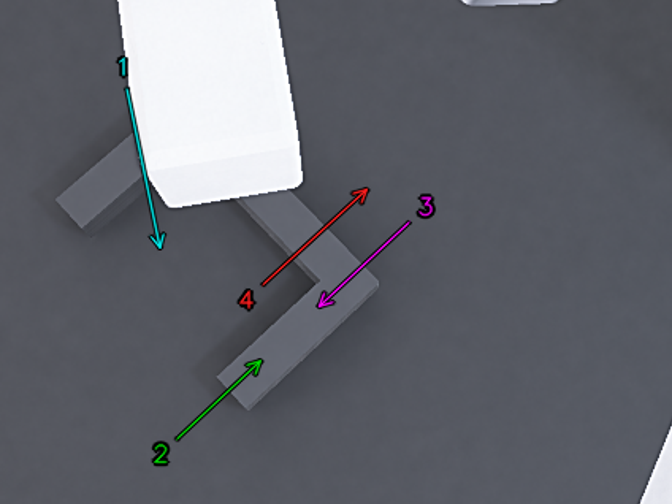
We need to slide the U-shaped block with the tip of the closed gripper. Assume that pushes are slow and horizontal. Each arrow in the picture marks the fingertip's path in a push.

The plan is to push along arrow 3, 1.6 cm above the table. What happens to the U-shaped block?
It slides, and turns clockwise by about 20° (seen from above).
